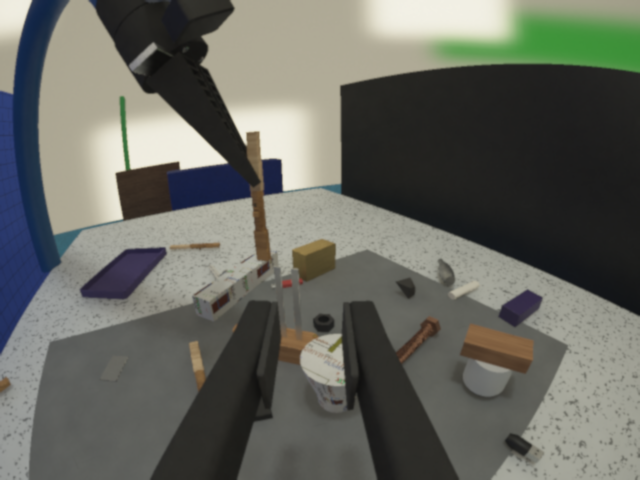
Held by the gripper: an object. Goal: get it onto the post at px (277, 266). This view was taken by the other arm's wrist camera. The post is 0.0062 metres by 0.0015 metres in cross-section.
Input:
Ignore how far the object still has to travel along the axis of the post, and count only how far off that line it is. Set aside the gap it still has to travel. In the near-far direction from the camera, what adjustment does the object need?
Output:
Move it nearer the camera.
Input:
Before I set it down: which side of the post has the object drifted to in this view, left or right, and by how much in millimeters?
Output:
Left, 9.7 millimeters
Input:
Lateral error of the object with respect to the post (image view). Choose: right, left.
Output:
Left
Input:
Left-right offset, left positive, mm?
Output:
9.7 mm
